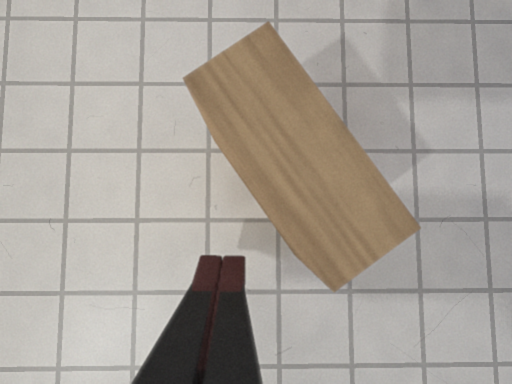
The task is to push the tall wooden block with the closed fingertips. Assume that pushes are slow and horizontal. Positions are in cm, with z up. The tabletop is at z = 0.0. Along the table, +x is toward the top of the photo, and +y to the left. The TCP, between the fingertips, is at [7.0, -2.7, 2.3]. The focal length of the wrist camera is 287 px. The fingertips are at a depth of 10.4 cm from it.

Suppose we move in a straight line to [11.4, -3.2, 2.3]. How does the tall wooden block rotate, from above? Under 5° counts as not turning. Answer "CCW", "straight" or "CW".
CW
